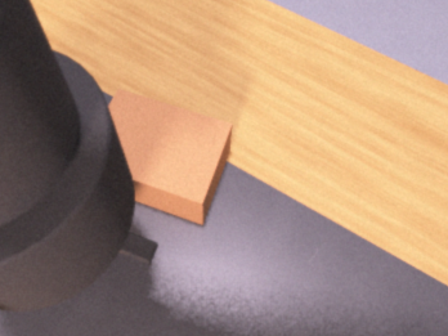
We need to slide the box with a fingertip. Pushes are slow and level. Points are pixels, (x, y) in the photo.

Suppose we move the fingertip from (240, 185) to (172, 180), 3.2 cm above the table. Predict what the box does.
It slides, and turns clockwise by about 15° (seen from above).
